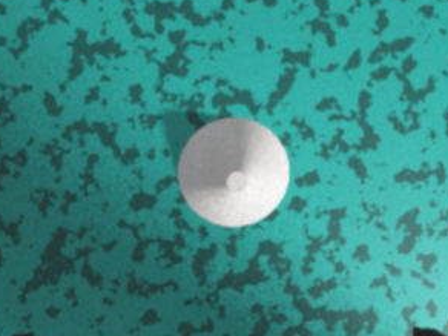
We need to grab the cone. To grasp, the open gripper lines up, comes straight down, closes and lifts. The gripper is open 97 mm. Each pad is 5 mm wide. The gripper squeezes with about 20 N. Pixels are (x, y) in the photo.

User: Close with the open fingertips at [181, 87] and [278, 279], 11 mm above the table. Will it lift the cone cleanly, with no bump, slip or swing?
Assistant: No.
